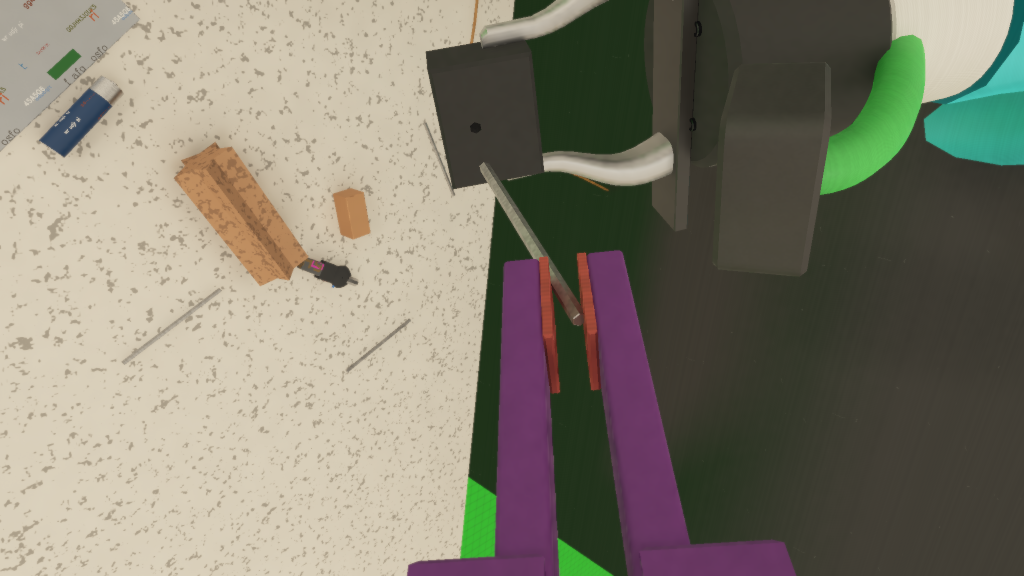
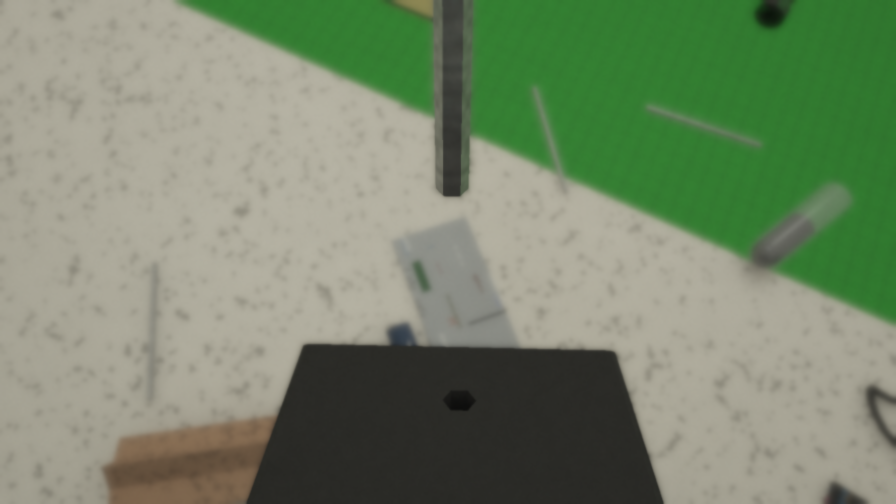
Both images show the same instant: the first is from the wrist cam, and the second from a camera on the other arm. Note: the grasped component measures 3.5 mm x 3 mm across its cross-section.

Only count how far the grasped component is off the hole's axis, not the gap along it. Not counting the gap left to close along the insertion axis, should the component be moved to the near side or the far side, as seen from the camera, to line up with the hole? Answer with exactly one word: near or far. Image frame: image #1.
near

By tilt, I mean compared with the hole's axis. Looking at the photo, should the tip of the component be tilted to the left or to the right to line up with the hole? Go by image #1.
To the right.

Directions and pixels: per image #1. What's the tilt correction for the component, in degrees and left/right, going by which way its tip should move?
9° right

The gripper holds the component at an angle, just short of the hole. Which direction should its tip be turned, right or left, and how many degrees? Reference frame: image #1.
Right, 9 degrees
